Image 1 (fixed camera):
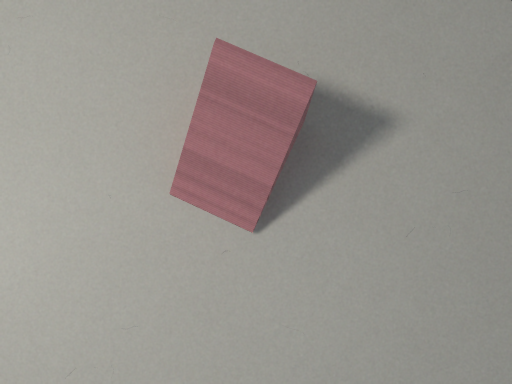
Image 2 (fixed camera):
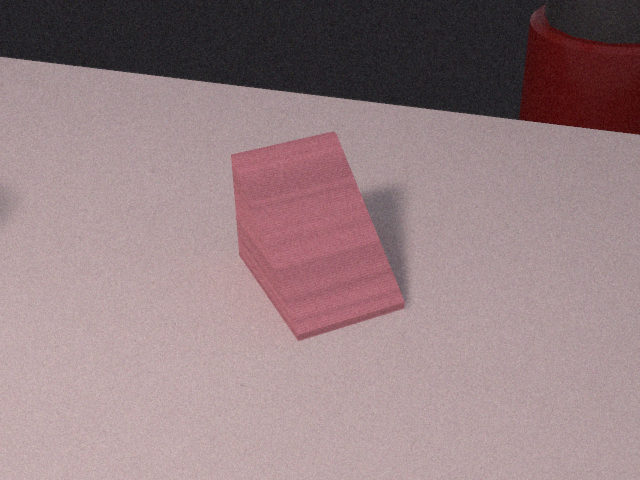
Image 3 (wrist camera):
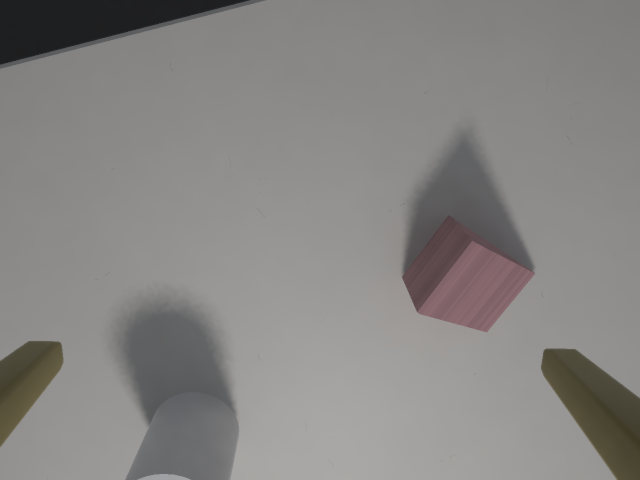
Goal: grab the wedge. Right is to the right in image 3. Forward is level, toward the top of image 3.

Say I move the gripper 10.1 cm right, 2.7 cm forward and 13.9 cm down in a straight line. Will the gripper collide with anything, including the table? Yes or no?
No
